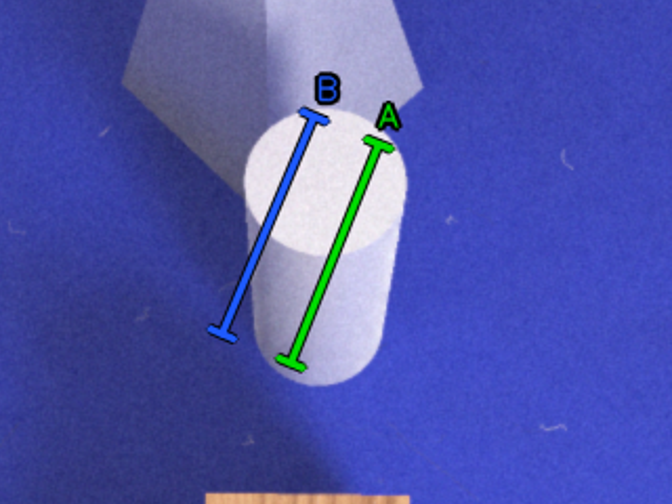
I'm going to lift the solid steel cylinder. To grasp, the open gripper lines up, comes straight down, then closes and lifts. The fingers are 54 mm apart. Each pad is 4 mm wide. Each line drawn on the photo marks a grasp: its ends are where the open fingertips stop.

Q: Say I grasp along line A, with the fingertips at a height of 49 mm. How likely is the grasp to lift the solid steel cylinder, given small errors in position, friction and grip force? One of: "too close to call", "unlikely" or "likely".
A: likely
